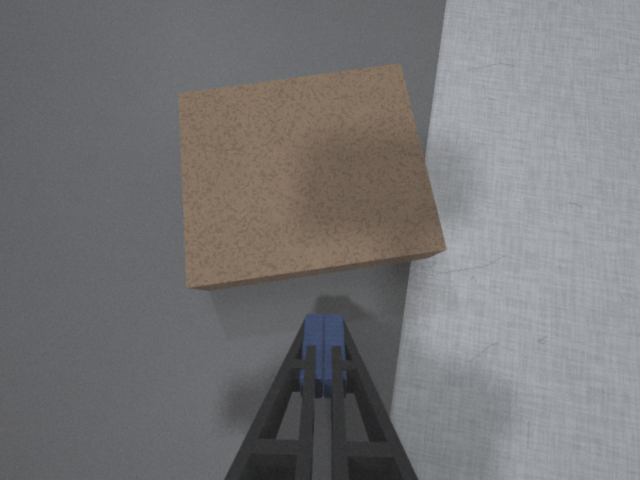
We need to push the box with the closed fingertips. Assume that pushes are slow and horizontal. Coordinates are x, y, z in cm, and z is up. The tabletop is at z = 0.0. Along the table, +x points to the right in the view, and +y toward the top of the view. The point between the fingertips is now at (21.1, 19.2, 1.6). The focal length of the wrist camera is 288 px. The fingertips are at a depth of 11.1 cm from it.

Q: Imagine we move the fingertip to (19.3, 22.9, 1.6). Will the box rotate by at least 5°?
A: Yes

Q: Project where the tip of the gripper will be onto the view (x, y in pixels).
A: (279, 230)

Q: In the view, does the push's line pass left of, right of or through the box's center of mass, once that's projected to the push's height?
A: Left of it
